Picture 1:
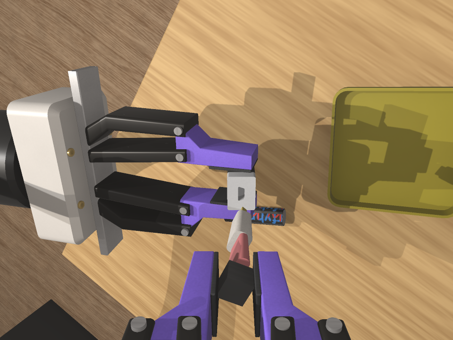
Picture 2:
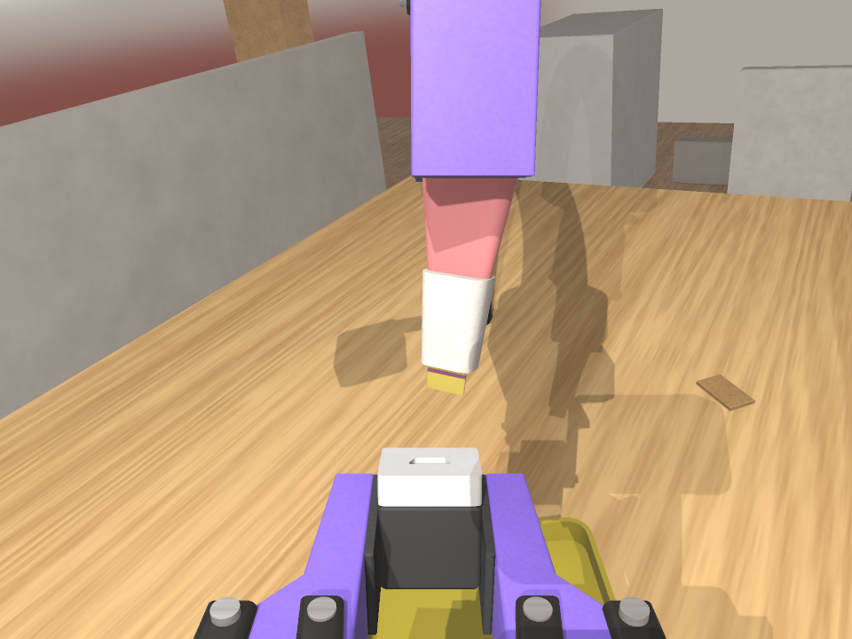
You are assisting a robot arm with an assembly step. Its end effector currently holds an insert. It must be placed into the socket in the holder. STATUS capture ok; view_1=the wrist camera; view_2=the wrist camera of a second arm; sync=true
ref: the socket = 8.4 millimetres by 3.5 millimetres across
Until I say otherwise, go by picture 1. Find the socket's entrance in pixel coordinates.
(241, 193)
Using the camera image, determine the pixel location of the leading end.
(242, 213)
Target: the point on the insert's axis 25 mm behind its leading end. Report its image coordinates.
(239, 246)
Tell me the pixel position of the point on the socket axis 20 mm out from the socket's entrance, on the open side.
(241, 212)
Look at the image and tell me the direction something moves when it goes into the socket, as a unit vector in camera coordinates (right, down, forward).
[0.02, -0.40, 0.92]
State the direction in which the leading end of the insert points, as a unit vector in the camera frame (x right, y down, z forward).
[0.08, -0.48, 0.87]
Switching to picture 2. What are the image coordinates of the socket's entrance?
(429, 460)
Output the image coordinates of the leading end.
(447, 389)
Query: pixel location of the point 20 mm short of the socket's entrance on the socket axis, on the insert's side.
(429, 363)
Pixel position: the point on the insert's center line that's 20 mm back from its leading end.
(457, 290)
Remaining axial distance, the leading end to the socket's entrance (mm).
14.8 mm
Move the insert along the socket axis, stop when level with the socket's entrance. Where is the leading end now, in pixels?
(446, 460)
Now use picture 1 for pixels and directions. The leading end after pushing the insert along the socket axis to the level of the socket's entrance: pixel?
(241, 199)
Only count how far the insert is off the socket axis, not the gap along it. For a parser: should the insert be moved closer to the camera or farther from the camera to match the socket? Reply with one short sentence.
It should be moved closer to the camera.
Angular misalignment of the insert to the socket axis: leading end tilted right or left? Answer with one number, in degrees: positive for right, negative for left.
+4
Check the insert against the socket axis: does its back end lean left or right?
left
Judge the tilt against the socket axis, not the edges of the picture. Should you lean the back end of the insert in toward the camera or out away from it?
toward
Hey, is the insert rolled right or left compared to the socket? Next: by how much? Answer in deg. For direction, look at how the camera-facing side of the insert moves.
23° right
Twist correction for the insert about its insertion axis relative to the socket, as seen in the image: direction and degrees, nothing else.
counterclockwise 23°
